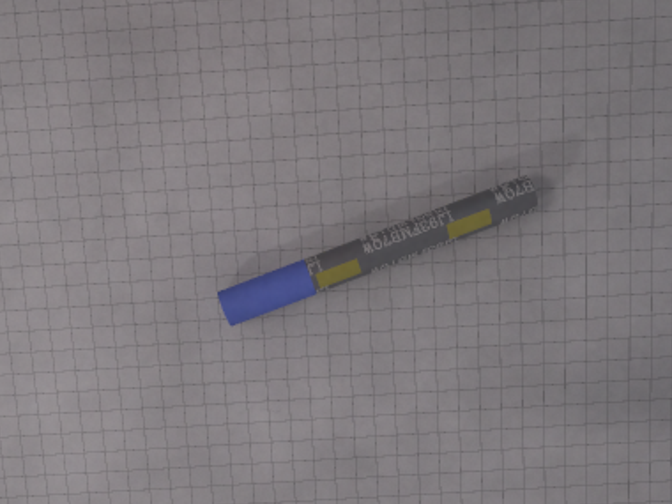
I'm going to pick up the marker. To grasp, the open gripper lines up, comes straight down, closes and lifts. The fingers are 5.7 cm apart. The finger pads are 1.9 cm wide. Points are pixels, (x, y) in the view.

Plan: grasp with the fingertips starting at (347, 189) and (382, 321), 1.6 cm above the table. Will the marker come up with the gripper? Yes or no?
No
